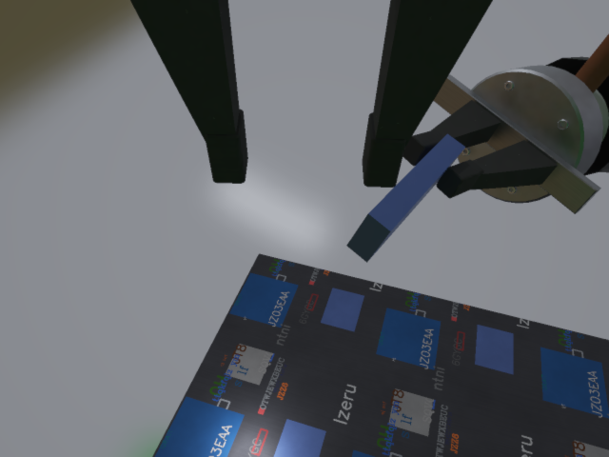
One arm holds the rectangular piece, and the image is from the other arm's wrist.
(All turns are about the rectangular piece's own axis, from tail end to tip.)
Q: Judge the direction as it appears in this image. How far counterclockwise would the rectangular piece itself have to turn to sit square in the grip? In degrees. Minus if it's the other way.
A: 6
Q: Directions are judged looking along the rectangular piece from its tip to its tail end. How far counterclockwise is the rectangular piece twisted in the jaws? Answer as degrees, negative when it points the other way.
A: -6
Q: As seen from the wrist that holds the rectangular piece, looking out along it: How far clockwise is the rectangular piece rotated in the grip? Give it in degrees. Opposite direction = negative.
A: -6
